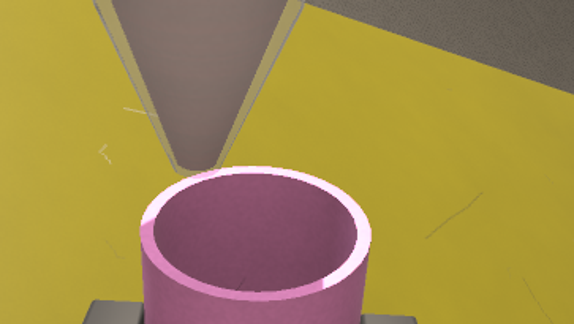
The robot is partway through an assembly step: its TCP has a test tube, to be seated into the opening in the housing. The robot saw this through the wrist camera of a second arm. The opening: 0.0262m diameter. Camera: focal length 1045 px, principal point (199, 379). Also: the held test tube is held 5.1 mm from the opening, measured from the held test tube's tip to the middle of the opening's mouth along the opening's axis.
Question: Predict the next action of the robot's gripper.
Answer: Tilt the test tube's back end 2° towards the camera, pivoting on its tip. Move the test tube 8 mm right and 7 mm towards the camera. Then guide it straight in.
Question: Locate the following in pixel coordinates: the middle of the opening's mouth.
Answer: (254, 228)
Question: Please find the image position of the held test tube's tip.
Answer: (196, 166)
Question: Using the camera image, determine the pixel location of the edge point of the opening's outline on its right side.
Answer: (356, 229)
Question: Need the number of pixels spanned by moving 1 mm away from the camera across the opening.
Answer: 4.5
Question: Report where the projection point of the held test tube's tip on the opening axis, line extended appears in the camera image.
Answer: (256, 194)
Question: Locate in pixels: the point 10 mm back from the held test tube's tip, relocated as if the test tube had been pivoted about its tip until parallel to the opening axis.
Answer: (195, 96)
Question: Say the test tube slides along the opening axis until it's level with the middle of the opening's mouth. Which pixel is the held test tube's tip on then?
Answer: (196, 199)
